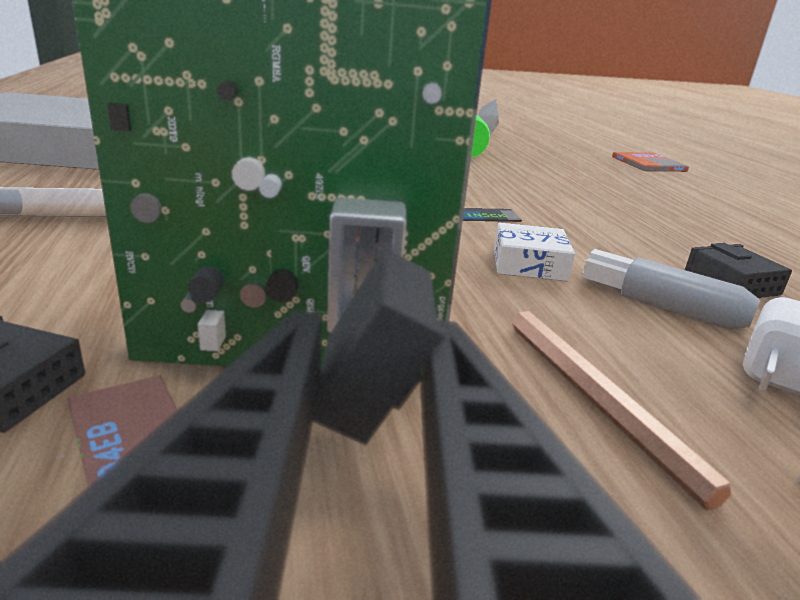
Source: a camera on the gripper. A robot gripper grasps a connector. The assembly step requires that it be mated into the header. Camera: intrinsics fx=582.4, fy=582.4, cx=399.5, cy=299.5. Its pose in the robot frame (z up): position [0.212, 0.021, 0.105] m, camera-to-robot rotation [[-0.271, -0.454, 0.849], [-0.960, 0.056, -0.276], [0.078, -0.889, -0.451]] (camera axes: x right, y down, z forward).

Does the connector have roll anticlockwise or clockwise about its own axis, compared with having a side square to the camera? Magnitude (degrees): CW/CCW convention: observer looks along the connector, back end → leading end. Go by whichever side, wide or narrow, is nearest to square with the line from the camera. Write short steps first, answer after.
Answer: Across its leading end, its midline runs from [354, 294] to [401, 319]
Square to the camera, that would run from [350, 305] to [405, 308]
So it's rolled about 27° clockwise
=> Clockwise, 27 degrees

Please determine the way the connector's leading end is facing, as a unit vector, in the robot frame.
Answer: [0.96, -0.27, 0.00]

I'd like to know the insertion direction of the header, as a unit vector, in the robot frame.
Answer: [0.96, -0.27, 0.00]

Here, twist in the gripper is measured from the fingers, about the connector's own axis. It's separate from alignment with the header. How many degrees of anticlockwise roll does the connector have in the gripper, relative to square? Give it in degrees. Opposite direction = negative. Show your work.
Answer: Across its leading end, its midline runs from [354, 294] to [401, 319]
Square in the fingers, that would run from [350, 305] to [405, 309]
So it's rolled about 26° clockwise
=> -26

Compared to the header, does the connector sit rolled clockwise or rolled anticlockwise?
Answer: Clockwise

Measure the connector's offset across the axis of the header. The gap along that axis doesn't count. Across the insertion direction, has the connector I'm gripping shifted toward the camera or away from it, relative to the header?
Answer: It has shifted away from the camera.

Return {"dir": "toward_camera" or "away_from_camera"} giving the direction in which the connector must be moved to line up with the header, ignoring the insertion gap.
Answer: {"dir": "toward_camera"}

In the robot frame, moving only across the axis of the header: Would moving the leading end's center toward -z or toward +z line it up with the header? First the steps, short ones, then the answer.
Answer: Move to the right ≈ -3.2 mm, along [-0.27, -0.96, -0.02]
Move away from the viewer ≈ -0.8 mm, along [0.01, 0.02, -1.00]
z: -3.2 × -0.02 + -0.8 × -1.0 = 0.9 mm
=> +z

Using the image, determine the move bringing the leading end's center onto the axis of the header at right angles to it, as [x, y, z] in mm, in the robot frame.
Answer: [0.9, 3.1, 0.8]

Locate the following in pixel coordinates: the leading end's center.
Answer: [378, 307]

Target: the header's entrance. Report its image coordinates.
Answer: [364, 279]

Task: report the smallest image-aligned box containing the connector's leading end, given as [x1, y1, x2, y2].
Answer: [326, 246, 432, 362]

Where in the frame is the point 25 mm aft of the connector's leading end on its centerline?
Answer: [373, 378]

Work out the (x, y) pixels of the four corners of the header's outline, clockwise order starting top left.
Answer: [340, 224], [394, 228], [387, 329], [337, 326]

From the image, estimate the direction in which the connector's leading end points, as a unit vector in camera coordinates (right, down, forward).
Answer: [-0.01, -0.45, 0.89]

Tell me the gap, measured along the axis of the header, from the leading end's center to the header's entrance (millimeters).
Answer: 11.0 mm

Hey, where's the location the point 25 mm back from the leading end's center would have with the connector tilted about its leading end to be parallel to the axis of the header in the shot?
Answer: [373, 378]

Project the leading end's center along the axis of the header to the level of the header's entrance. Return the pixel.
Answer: [379, 283]
